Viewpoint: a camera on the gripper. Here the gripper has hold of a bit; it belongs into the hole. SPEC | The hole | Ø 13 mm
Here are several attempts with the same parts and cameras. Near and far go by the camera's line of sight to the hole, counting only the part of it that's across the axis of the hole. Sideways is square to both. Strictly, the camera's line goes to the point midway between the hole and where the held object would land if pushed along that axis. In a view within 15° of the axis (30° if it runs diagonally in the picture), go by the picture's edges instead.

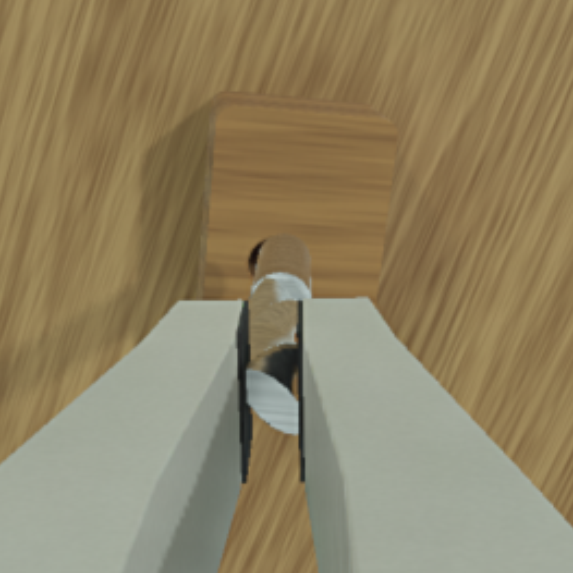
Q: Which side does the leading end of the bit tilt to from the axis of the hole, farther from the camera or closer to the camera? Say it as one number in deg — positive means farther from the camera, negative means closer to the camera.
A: +7
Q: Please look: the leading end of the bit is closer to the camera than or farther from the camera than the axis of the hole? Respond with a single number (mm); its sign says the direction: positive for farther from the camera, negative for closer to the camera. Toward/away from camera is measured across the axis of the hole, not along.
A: -8
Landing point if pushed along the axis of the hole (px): [272, 230]
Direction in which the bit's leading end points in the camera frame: [0.01, -0.28, 0.96]

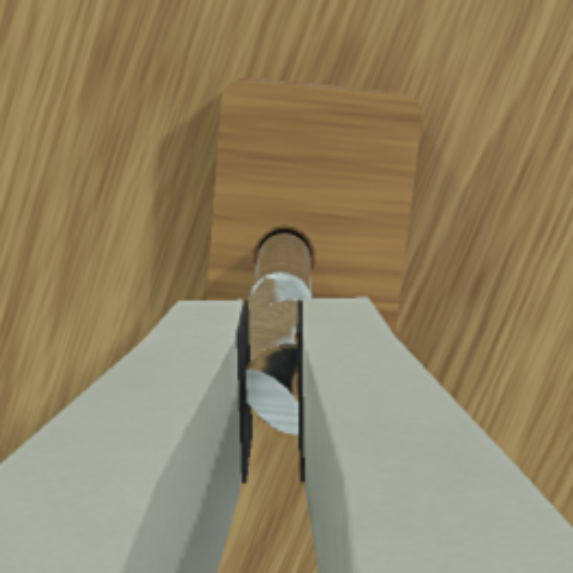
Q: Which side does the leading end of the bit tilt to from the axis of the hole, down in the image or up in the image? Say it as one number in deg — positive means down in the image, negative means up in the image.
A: 0
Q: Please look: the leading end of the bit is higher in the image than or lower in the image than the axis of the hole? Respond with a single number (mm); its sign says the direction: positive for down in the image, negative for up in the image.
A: 0
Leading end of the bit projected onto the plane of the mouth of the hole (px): [284, 256]
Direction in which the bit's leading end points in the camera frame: [0.01, -0.28, 0.96]

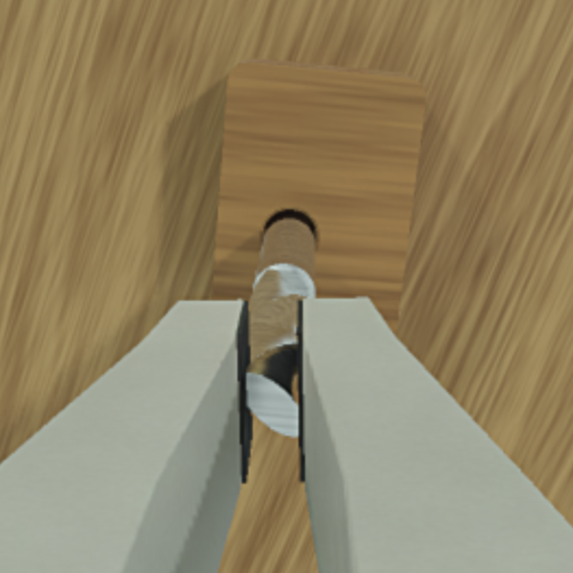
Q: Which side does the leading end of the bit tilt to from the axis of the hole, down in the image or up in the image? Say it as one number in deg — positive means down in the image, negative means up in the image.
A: 0
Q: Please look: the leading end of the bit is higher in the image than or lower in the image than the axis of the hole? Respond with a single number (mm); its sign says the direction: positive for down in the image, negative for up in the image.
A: 0
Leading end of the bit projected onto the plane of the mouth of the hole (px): [289, 237]
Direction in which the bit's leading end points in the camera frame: [0.02, -0.31, 0.95]

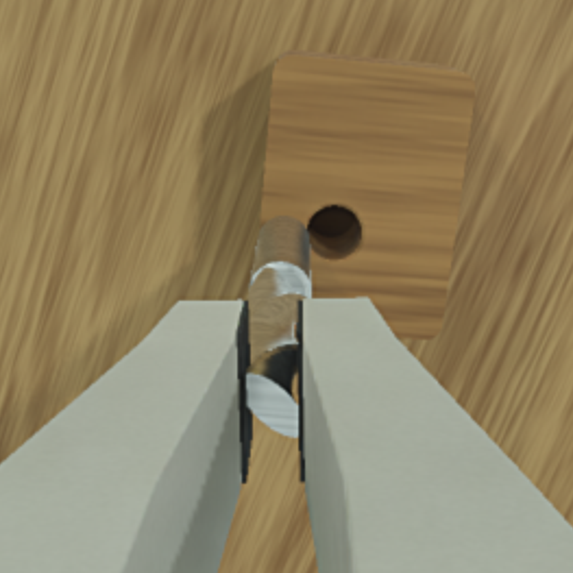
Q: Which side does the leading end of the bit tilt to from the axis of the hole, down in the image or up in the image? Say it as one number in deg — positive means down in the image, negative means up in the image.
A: 0
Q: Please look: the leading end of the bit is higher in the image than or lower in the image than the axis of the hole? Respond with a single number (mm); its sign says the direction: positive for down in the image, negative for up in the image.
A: +1
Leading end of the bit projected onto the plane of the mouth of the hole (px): [283, 238]
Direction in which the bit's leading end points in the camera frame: [0.01, -0.32, 0.95]

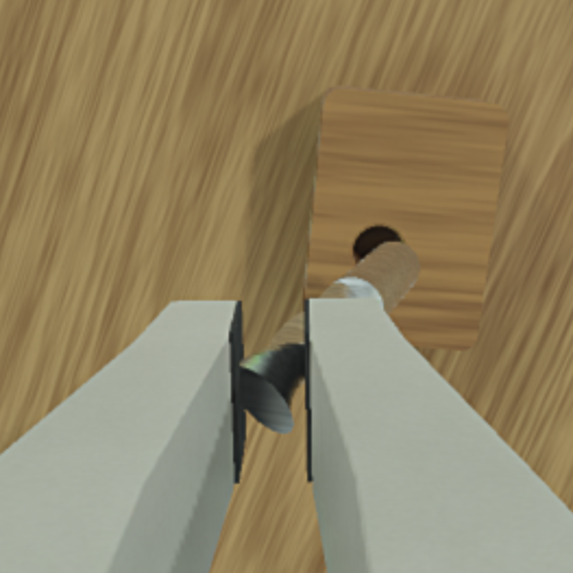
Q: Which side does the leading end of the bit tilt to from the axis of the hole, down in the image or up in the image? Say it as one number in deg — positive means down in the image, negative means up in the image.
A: +1
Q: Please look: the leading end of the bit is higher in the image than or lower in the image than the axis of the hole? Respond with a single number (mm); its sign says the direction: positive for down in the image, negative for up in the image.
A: -1
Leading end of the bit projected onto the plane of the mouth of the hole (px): [386, 246]
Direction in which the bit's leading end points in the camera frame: [0.25, -0.26, 0.93]
